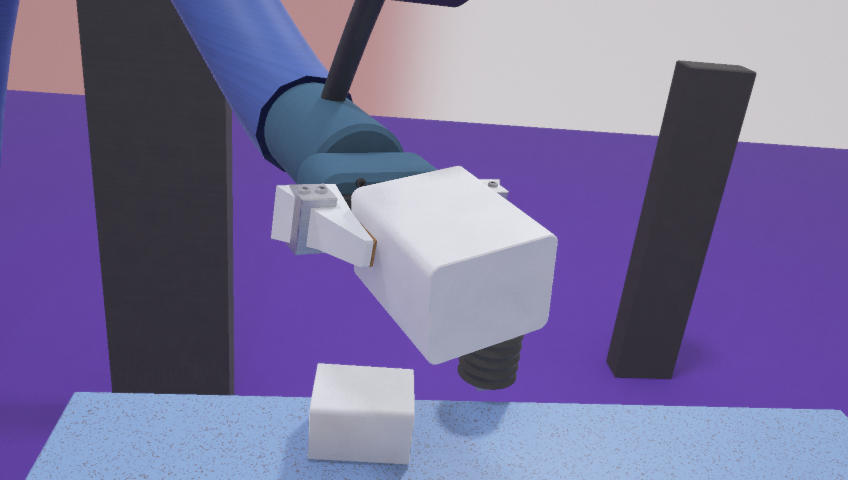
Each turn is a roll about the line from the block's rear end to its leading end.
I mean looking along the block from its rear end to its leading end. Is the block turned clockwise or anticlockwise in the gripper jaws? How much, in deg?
Clockwise, 11°
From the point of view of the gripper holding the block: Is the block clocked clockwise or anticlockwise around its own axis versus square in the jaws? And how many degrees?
Clockwise, 11°
